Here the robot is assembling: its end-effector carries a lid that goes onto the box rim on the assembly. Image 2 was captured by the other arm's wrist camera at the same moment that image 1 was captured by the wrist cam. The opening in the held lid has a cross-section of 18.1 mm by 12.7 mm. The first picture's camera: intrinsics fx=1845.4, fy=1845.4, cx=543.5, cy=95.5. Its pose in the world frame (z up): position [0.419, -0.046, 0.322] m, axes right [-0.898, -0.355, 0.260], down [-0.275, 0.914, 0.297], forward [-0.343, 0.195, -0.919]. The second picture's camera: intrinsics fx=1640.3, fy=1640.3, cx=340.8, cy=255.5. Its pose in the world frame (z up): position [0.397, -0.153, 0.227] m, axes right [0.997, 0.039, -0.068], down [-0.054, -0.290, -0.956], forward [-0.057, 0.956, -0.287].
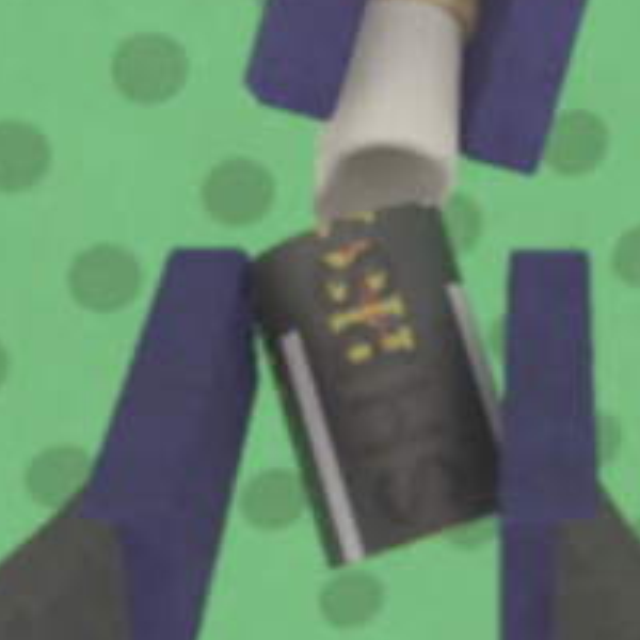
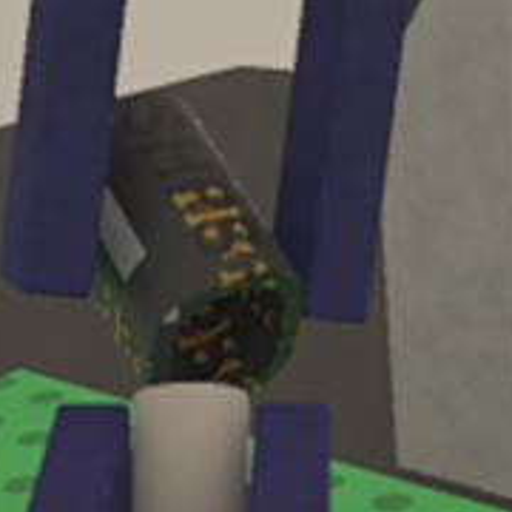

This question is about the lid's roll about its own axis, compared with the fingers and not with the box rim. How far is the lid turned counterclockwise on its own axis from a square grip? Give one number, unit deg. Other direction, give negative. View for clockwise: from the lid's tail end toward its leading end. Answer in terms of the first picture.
-14
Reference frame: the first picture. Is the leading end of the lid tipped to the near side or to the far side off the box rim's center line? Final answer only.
Near side
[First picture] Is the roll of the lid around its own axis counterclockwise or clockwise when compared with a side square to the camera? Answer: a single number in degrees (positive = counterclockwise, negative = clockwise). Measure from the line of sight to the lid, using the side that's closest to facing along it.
-11
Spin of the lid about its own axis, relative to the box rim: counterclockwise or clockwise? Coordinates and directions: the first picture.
Counterclockwise
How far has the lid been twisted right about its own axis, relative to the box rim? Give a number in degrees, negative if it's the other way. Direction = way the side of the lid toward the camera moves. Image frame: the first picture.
-10
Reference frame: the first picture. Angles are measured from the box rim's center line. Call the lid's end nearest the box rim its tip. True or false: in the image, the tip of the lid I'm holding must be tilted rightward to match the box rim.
True
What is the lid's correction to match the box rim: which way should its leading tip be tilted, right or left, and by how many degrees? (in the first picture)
Right, 21 degrees
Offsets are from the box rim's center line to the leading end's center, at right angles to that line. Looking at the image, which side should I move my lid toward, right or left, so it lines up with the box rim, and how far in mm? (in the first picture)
Right, 3.5 mm
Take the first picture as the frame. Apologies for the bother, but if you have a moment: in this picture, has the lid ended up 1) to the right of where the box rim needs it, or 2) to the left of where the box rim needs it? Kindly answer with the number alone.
2
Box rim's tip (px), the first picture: (383, 193)
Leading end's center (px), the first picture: (339, 243)
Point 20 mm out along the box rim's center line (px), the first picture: (369, 387)
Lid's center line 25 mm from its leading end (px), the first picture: (424, 518)
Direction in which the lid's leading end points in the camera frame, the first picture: [-0.31, -0.93, 0.21]
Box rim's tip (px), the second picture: (192, 406)
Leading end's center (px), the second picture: (227, 346)
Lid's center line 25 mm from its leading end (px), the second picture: (129, 180)
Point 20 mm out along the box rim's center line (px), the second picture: (192, 220)
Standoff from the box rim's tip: 6.2 mm
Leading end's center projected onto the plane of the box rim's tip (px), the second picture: (228, 405)
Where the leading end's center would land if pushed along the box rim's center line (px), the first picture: (344, 186)
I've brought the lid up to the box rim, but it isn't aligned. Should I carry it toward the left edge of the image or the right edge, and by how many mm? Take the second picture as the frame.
The left edge, 3.6 mm
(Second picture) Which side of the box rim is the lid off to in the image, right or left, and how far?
Right, 3.6 mm
